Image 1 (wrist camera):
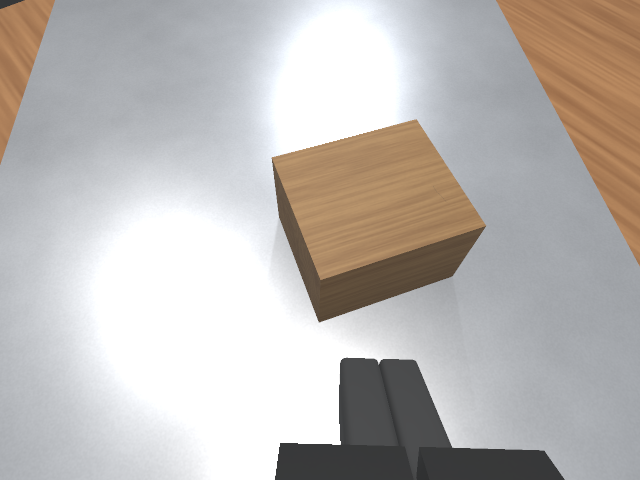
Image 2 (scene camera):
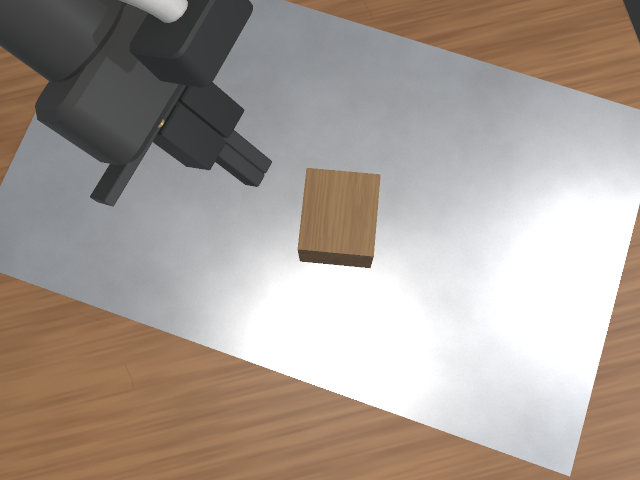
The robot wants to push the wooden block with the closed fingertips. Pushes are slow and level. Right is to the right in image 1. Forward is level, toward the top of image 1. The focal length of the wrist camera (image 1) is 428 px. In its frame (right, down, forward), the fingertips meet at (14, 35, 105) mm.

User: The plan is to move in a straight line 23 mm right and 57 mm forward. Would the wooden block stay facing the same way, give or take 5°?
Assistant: No.
